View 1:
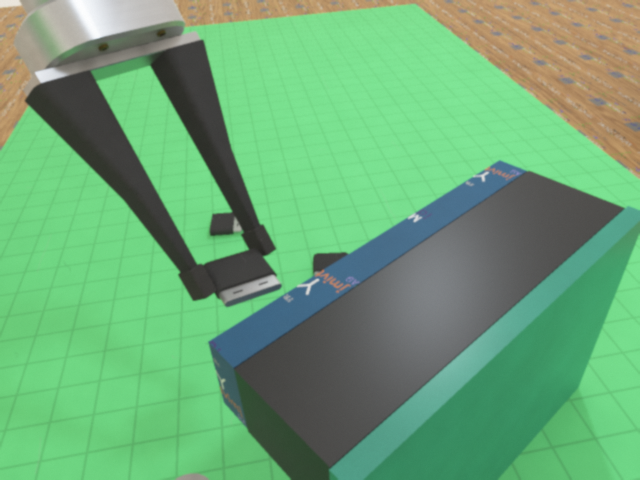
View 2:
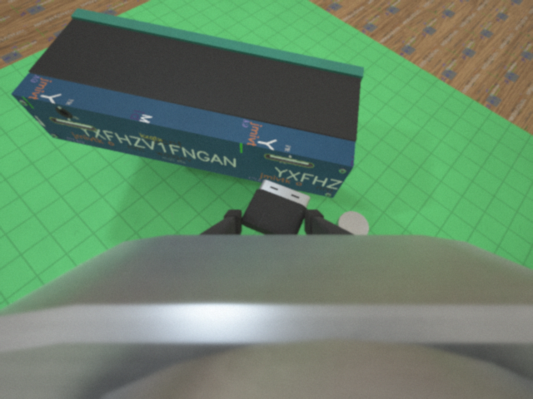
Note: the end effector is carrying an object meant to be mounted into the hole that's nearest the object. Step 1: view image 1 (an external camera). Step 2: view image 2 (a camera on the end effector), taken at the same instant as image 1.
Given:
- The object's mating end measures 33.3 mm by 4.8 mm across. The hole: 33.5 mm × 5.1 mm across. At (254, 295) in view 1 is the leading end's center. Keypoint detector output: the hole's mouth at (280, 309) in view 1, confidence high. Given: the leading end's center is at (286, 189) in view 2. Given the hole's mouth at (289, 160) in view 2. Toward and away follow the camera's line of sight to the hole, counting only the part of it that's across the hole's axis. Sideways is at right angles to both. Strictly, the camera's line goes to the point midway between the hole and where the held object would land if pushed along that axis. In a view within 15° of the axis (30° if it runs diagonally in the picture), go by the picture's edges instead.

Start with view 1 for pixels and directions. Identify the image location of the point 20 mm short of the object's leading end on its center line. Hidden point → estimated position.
(239, 274)

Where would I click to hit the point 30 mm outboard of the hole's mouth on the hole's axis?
(246, 281)

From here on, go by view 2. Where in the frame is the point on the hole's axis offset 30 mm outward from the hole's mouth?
(281, 199)

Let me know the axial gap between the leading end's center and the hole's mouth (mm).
20.4

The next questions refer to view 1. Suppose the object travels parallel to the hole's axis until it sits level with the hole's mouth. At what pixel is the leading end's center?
(277, 315)

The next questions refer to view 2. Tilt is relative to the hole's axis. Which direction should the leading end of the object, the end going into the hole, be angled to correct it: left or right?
left

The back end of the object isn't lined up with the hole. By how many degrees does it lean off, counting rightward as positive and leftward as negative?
-12°

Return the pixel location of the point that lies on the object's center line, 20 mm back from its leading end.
(274, 214)

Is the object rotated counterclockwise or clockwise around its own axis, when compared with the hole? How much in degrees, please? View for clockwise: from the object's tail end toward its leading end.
4 degrees counterclockwise

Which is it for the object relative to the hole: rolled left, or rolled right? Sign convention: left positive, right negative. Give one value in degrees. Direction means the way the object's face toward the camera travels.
4

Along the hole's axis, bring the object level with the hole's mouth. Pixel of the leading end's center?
(291, 163)

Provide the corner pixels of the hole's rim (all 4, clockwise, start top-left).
(265, 153), (313, 163), (311, 167), (265, 158)

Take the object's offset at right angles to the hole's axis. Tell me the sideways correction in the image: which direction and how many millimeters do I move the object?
Left, 2.0 mm

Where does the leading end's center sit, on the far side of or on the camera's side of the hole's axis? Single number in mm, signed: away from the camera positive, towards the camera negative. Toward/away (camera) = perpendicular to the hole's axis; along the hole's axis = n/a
2.6

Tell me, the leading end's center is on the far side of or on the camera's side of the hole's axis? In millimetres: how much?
2.6 mm to the far side
